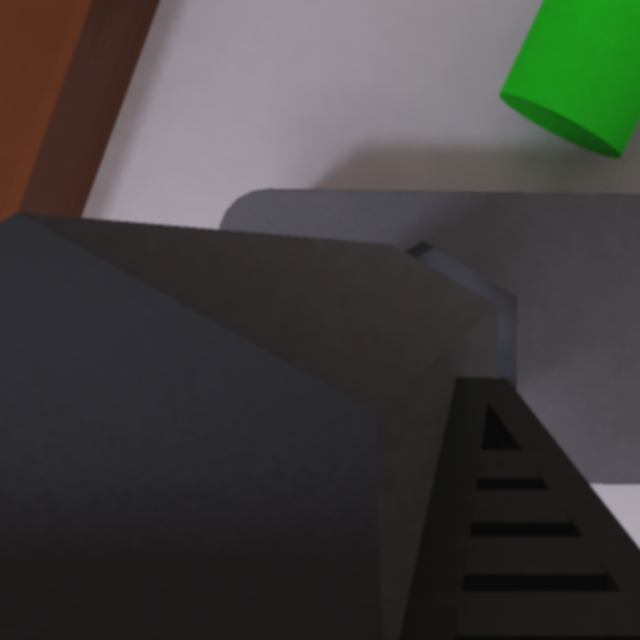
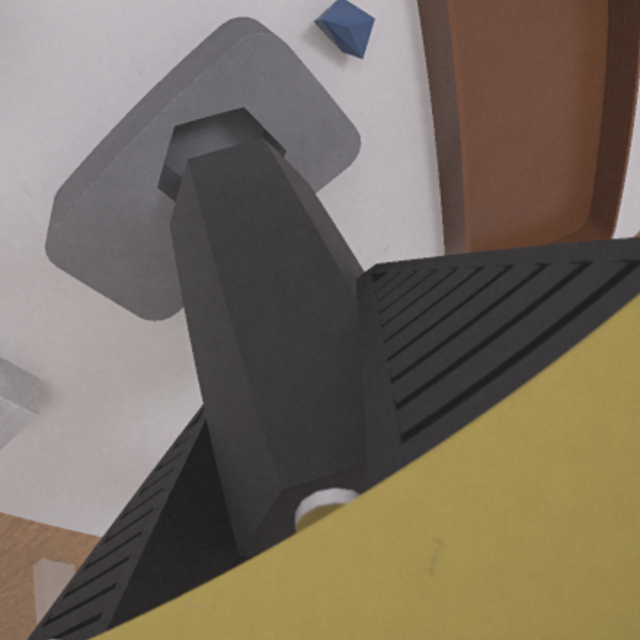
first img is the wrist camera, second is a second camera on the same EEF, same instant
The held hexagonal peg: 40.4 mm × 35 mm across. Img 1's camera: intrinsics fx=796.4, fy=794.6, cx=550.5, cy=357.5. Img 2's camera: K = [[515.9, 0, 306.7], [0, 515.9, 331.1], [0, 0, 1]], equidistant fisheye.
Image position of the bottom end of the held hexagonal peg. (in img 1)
(394,364)
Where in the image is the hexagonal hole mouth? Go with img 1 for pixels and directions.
(424,348)
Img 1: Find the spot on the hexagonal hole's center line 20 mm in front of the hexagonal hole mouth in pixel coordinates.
(406,361)
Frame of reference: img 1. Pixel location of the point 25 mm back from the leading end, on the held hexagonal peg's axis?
(358,388)
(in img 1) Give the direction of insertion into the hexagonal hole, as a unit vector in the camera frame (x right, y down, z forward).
[0.00, -0.13, 0.99]
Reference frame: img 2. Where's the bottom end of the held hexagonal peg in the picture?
(239,203)
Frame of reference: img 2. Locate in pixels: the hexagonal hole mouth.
(222,168)
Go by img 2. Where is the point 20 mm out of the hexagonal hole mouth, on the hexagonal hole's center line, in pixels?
(233,198)
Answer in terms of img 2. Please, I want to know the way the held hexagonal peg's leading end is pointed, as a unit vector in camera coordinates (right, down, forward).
[-0.29, -0.68, 0.67]
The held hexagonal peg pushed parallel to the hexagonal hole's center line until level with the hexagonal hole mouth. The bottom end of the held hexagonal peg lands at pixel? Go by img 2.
(225,165)
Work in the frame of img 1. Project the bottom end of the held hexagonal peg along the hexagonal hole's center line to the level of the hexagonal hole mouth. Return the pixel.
(418,348)
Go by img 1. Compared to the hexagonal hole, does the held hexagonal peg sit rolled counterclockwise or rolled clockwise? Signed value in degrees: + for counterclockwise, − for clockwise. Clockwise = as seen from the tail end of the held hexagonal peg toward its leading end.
0.8
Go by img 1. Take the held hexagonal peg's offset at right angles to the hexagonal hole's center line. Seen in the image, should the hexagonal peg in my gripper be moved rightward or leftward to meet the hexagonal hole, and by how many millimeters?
Rightward, 1 mm
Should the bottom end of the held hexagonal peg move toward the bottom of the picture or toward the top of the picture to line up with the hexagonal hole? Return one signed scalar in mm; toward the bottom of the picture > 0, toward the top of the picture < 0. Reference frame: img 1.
0
